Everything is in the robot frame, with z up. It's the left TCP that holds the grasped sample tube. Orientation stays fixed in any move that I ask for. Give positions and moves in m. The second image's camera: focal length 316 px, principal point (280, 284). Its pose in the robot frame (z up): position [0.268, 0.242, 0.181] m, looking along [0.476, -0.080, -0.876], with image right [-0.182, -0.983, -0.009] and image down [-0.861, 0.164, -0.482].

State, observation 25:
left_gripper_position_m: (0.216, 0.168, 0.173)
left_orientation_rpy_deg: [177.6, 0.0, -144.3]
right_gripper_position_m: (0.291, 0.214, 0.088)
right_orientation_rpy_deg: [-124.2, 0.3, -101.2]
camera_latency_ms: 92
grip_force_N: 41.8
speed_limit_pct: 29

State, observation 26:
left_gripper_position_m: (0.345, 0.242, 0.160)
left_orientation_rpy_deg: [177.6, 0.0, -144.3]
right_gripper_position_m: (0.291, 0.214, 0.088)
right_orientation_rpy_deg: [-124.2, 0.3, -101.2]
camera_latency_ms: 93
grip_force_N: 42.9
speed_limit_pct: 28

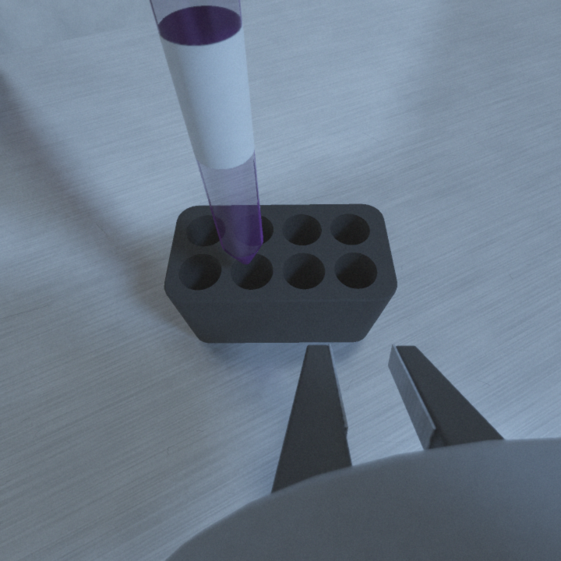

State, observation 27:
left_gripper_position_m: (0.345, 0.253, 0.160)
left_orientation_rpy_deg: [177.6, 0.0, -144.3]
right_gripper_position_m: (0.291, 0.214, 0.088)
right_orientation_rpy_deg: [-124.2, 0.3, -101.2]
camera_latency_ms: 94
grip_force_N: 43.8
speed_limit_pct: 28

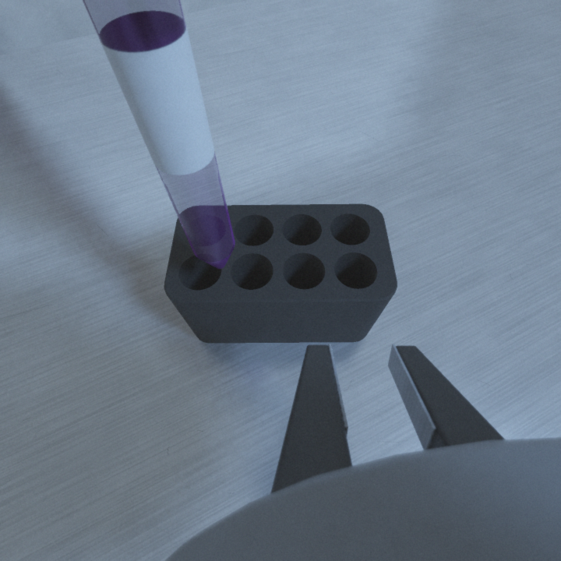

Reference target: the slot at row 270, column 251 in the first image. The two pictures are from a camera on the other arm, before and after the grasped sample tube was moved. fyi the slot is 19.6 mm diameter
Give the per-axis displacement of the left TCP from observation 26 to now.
(0.000, 0.011, 0.000)
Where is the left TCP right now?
(0.345, 0.253, 0.160)
